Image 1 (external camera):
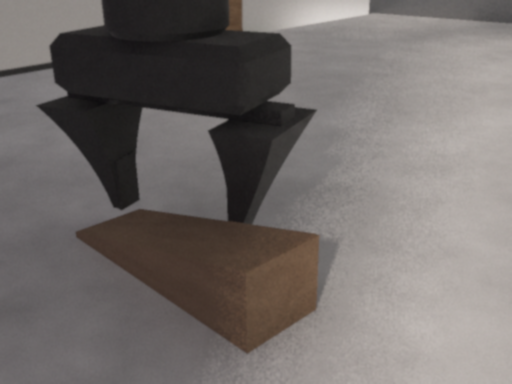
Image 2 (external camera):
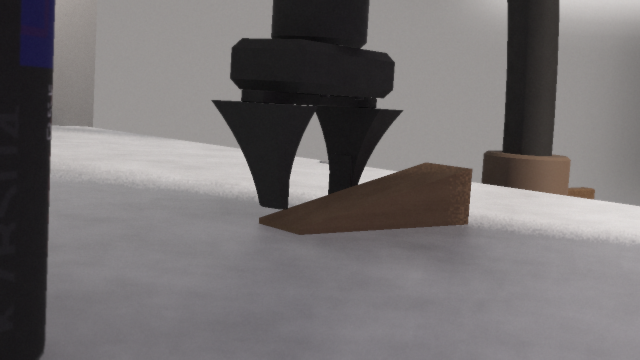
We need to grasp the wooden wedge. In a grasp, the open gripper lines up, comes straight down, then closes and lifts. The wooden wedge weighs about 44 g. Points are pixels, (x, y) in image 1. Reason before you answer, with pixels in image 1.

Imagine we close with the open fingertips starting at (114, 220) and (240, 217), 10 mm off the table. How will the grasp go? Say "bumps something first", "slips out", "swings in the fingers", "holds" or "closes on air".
Way in: clear.
The fingers overlap it by 4 mm from their tips.
They meet a corner or a slope.
That's too steep for friction to hold.
Answer: slips out
